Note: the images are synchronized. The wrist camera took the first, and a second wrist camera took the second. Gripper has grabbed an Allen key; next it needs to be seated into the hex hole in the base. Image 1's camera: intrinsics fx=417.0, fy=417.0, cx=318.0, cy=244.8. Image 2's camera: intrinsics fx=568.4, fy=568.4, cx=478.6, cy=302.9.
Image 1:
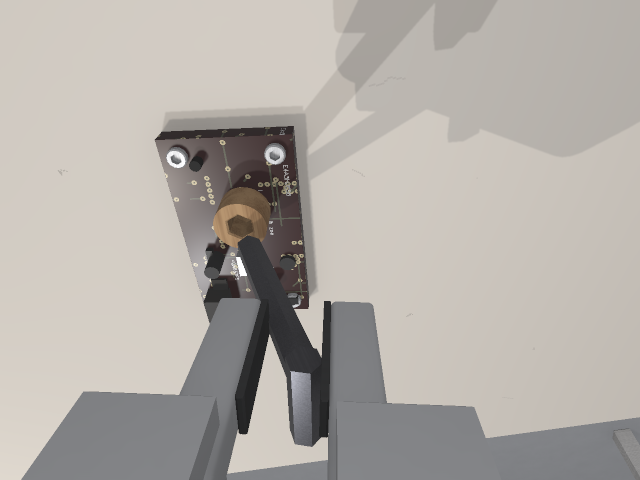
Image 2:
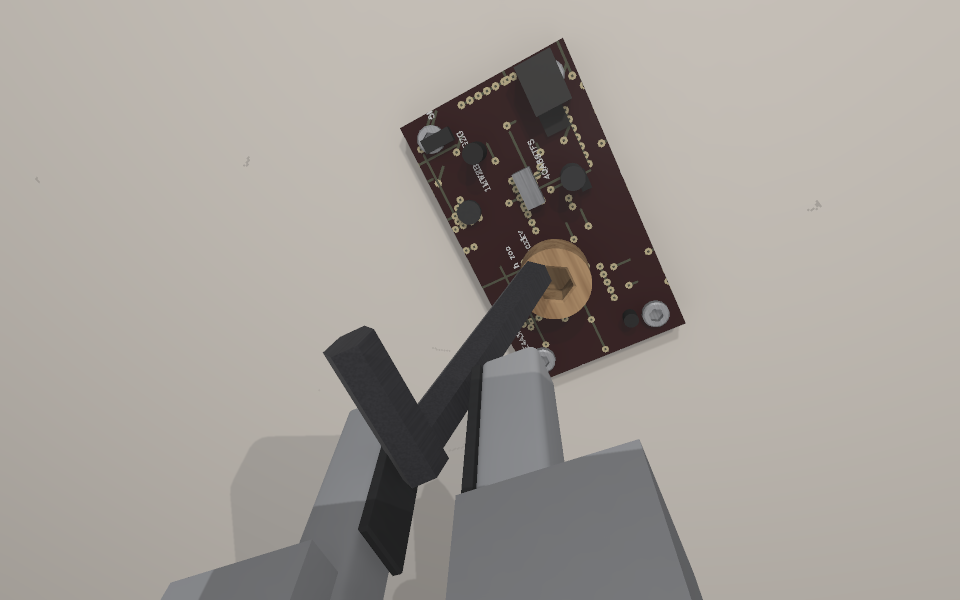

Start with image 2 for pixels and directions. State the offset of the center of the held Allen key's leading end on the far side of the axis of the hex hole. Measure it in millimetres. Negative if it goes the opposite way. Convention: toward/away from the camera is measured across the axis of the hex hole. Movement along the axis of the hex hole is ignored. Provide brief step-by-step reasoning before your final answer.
Image 2: leading end at (535, 275), hex hole at (554, 284)
Image 1: leading end at (248, 245), hex hole at (240, 227)
Let g be the gap along the axis, d the offset away from image 2's camera, and s the offset to the right in image 2
s ≈ -4.2 mm
In image 2 it looks -2.1 mm out along the axis: 0.28 g + 0.96 d + 0.06 s = -2.1
In image 1 it looks 4.5 mm out along the axis: 0.59 g - 0.81 d - 0.05 s = 4.5
Solving: g = 3.3 mm, d = -2.9 mm
Answer: -2.9

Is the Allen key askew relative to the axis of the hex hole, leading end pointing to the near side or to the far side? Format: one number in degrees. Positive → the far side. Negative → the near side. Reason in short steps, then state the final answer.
Leading end at (535, 275)
50 mm back along its center line: (424, 433)
If it were straight, that would be at (526, 375)
The difference has a component of 75.5 px to the far side
At about 6.43 px/mm, that's 75.5 / 6.43 = 11.7 mm
Its back end leans asin(11.7 / 50) = 14° that way, so its leading end points to the near side
Answer: -14

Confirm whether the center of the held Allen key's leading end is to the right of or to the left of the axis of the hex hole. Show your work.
Leading end at (535, 275), hex hole at (554, 284)
Gap along the axis ≈ 3.4 mm
Pushed straight in, it lands at (535, 271)
Its miss has a component of 19.2 px left
Scale that way ≈ 4.57 px/mm
Offset = 19.2 / 4.57 = 4.2 mm
Answer: Left

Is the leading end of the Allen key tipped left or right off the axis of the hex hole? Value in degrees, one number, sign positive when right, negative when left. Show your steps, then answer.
Leading end at (535, 275)
50 mm back along its center line: (424, 433)
If it were straight, that would be at (526, 375)
The difference has a component of 106.1 px left
At about 7.13 px/mm, that's 106.1 / 7.13 = 14.9 mm
Its back end leans asin(14.9 / 50) = 17° that way, so its leading end points right
Answer: 17
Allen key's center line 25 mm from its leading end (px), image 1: (269, 292)
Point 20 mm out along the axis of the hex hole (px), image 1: (226, 269)
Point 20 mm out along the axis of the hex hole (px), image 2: (555, 314)
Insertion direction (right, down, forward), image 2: [0.12, -0.31, 0.94]
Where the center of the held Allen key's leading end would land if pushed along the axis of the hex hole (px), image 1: (250, 238)
